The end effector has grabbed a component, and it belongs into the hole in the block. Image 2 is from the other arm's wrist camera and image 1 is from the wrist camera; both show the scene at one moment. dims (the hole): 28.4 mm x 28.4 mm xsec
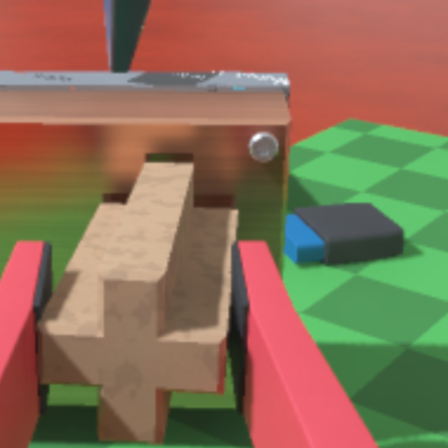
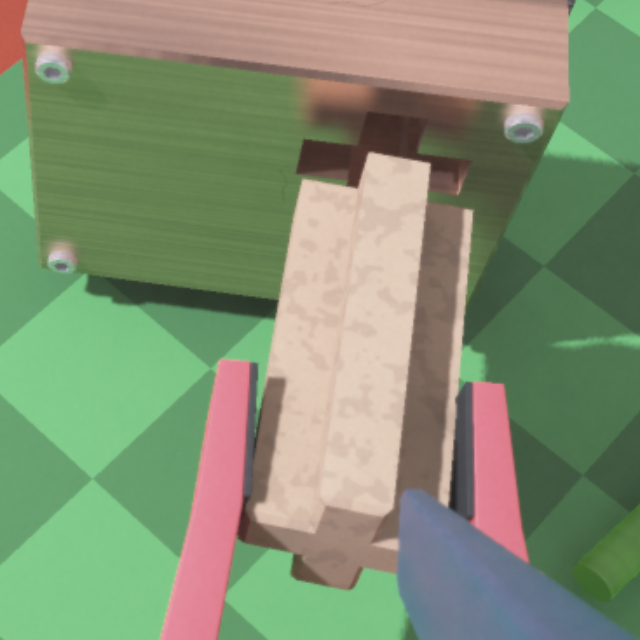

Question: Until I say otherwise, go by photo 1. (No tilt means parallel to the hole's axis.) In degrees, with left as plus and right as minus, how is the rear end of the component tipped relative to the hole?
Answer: +4°
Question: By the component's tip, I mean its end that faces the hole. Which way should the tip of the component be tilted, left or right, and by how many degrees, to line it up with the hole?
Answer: Left, 4 degrees
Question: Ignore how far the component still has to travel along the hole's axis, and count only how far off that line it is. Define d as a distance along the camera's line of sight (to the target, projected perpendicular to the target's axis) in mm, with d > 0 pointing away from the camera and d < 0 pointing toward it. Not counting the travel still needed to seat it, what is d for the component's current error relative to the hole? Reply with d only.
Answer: -1.0
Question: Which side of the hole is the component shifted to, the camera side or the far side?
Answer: The camera side, 1.0 mm.
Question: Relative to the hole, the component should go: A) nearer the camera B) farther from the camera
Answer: B
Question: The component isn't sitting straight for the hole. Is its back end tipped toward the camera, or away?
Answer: Toward
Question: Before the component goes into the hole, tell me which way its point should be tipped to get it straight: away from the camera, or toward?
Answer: Toward
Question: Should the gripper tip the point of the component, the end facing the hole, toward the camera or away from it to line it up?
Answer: Toward the camera
